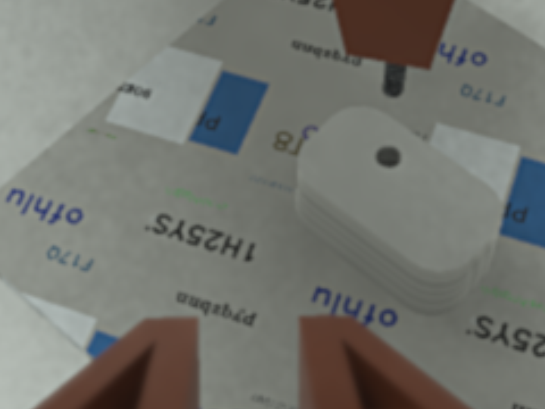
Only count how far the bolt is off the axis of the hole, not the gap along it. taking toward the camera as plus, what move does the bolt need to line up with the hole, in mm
-8.7 mm
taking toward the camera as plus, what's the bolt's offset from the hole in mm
+8.7 mm
